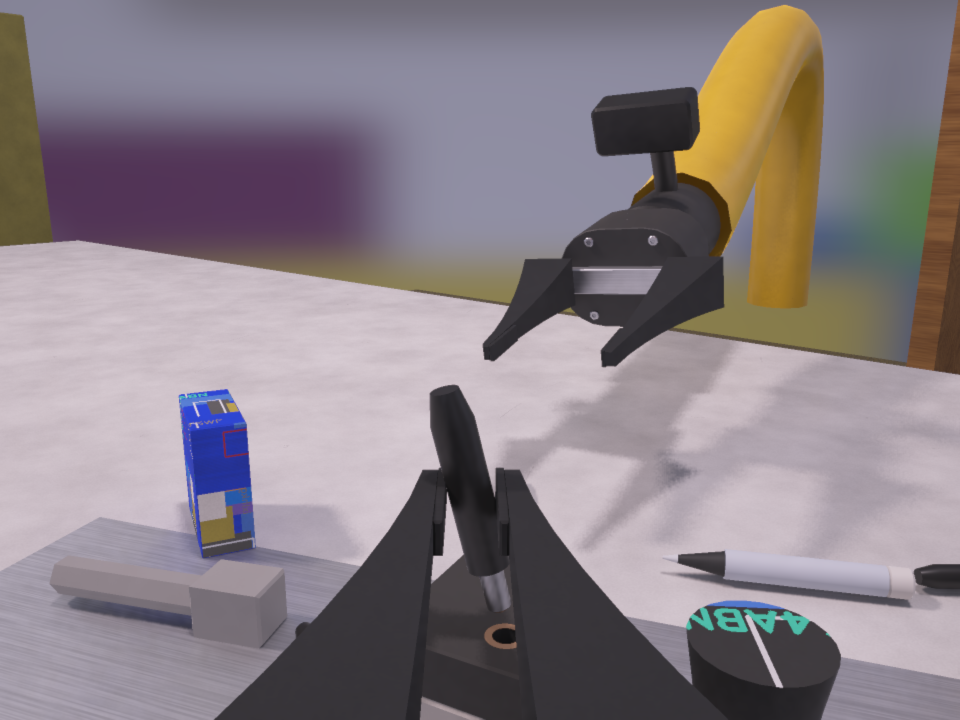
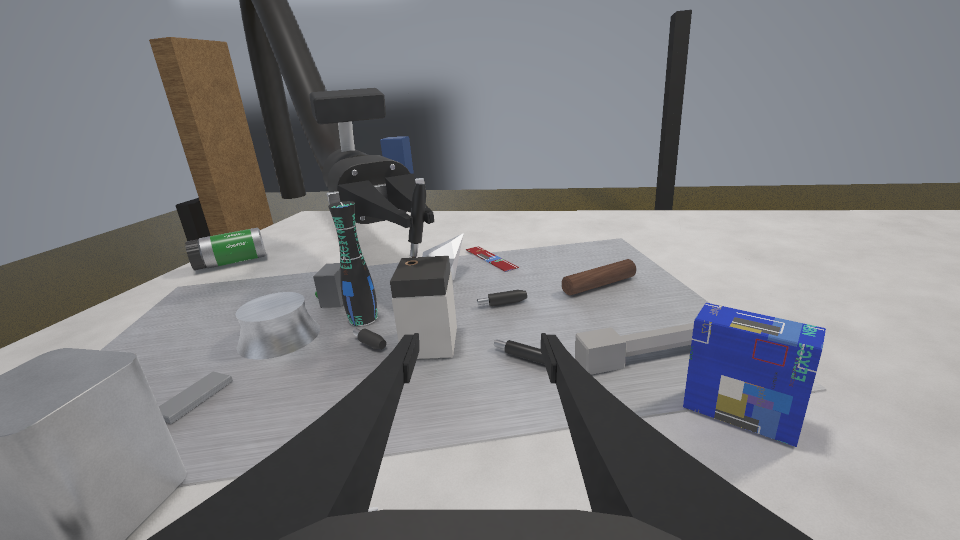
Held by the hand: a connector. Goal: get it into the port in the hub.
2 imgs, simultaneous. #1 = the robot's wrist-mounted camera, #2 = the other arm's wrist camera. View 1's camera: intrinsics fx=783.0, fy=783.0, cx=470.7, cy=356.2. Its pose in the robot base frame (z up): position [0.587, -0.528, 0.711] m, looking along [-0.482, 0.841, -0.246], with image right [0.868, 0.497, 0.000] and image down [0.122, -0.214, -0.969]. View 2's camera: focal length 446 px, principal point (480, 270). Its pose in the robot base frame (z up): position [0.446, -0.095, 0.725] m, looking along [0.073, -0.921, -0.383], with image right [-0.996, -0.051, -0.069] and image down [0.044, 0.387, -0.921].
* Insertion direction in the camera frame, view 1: [0.00, 0.97, 0.25]

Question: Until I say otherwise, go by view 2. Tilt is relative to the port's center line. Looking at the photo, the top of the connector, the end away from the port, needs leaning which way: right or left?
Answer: left

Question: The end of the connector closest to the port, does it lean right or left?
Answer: It leans left.
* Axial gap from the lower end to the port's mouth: 5.3 mm
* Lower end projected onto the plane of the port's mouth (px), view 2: (414, 263)
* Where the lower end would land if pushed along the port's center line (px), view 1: (499, 628)

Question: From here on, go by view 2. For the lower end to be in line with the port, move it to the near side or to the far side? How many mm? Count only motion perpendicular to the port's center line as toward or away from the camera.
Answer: Far side, 2.3 mm
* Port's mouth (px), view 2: (411, 262)
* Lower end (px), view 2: (413, 256)
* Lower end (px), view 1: (500, 607)
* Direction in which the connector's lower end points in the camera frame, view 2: [-0.14, 0.95, 0.28]
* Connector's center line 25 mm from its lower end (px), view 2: (416, 222)
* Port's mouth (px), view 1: (505, 636)
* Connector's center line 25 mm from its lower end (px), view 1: (474, 507)
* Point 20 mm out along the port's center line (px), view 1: (506, 553)

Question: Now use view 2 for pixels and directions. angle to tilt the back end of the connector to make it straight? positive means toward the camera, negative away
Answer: +4°

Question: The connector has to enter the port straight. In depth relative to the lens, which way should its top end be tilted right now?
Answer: Toward the lens
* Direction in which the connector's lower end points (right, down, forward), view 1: [0.23, 0.94, 0.25]
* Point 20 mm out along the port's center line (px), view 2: (408, 236)
